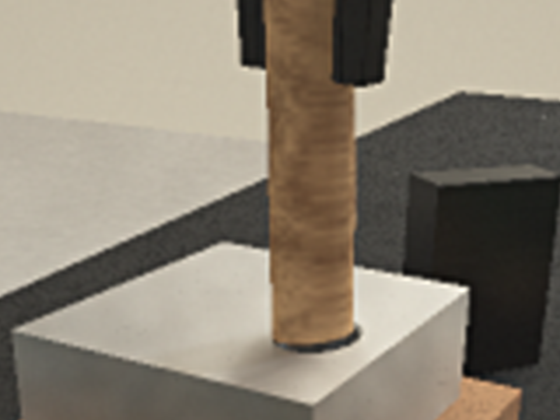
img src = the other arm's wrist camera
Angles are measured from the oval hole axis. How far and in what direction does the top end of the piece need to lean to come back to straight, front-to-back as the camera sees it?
4° toward the camera
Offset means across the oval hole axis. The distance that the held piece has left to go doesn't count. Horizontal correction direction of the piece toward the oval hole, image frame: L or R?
R
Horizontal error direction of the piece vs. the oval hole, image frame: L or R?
L
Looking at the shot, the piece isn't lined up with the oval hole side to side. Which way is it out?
Left
